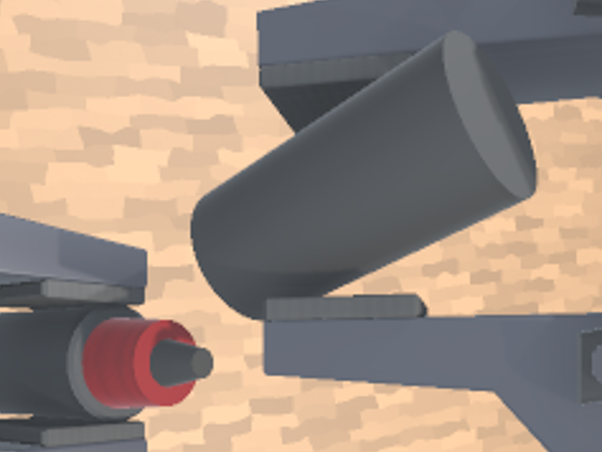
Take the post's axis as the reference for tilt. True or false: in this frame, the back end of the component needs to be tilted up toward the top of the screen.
False
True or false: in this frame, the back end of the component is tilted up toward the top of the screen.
True
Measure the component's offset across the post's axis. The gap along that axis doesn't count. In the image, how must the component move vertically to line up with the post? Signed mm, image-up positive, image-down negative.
-13.5 mm
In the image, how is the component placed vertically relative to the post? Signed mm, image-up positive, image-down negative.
+13.5 mm
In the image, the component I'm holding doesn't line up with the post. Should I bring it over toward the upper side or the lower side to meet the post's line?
lower
